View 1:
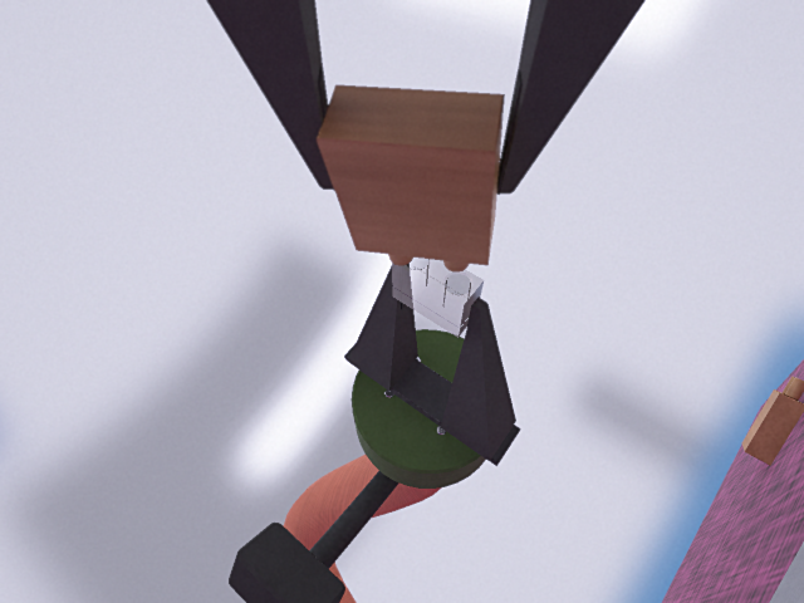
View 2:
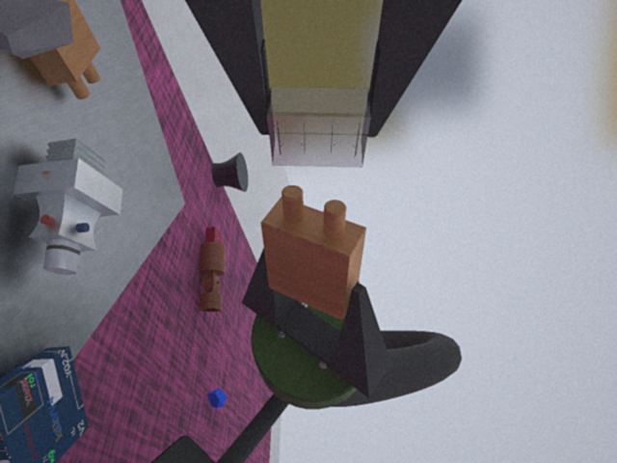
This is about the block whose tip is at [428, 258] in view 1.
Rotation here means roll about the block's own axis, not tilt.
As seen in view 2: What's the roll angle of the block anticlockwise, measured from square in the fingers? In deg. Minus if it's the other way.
9
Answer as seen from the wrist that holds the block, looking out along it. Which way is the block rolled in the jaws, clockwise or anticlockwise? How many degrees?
Clockwise, 9°
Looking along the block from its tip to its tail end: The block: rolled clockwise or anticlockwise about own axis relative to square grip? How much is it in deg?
Anticlockwise, 9°
